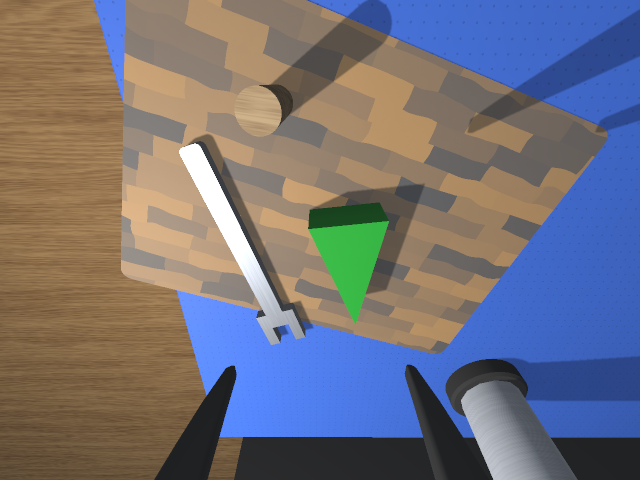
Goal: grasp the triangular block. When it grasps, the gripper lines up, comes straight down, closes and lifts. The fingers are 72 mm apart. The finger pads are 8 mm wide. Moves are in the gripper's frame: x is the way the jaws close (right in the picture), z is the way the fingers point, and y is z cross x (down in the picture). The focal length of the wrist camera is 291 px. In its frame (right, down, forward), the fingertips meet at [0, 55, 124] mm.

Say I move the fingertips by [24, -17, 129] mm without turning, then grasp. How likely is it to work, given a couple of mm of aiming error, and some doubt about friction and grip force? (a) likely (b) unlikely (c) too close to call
c

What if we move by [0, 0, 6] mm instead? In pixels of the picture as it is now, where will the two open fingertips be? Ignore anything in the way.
[239, 358] and [401, 357]

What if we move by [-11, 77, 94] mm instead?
[264, 333] and [350, 332]
